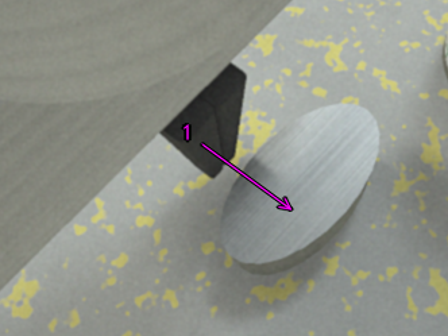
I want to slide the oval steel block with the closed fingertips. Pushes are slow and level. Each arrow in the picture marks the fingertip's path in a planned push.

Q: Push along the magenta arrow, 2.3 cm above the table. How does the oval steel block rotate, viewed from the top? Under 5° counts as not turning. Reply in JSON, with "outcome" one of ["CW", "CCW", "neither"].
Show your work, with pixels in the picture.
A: The push goes from [202, 144] to [290, 208].
In the picture, it goes mostly right.
The center of mass is at [303, 190]. Projected to the push's height, it's at [303, 182].
The push's line passes below the center of mass.
Pushing right, below the center of mass, turns it counterclockwise.
Answer: {"outcome": "CCW"}
